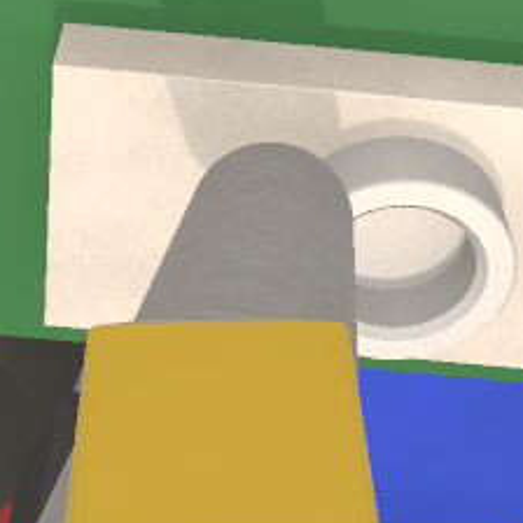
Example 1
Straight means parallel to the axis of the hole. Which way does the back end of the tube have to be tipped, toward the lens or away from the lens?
Away from the lens
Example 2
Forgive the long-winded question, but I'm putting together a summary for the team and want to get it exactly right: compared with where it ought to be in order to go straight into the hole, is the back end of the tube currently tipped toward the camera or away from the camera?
Toward
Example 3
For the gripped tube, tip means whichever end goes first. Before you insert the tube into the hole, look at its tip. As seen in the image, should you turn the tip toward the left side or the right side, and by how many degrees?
The left side, 2 degrees
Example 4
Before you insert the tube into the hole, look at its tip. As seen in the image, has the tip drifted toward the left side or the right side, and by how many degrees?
The right side, 2 degrees
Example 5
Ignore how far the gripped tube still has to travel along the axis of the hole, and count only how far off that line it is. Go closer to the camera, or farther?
Farther.
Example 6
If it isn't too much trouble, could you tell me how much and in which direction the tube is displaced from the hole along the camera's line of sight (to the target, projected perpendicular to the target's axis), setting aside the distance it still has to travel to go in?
15.8 mm toward the camera
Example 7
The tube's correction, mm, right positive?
17.0 mm
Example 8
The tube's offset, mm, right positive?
-17.0 mm
